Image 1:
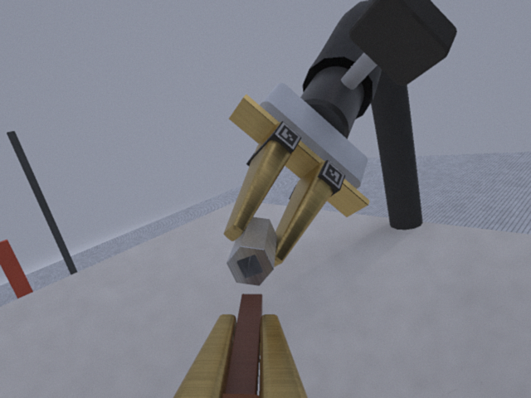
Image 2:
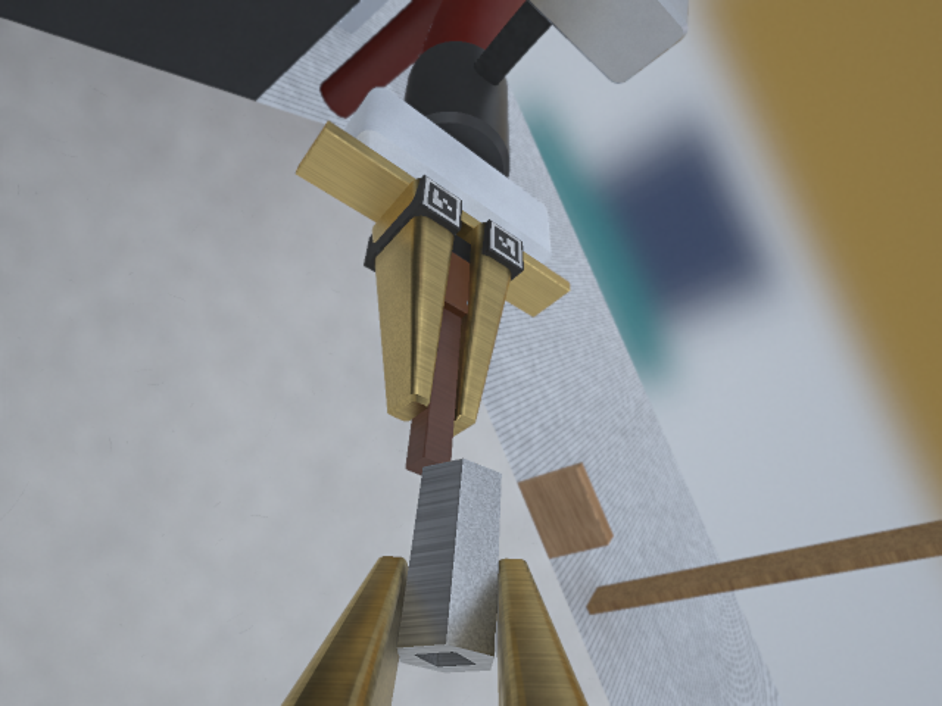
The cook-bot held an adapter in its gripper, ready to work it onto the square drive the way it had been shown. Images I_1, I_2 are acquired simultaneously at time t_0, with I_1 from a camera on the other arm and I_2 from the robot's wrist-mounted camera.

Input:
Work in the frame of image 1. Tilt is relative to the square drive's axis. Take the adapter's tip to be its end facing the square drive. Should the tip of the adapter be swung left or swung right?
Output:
It should be swung right.
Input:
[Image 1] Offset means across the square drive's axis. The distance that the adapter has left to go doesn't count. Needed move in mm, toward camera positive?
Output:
-14 mm
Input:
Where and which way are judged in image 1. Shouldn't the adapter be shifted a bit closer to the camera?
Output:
No
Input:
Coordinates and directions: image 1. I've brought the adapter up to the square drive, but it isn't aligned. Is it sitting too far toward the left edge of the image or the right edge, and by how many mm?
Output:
The left edge, 3 mm
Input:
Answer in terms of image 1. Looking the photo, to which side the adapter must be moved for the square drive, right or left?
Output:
Right
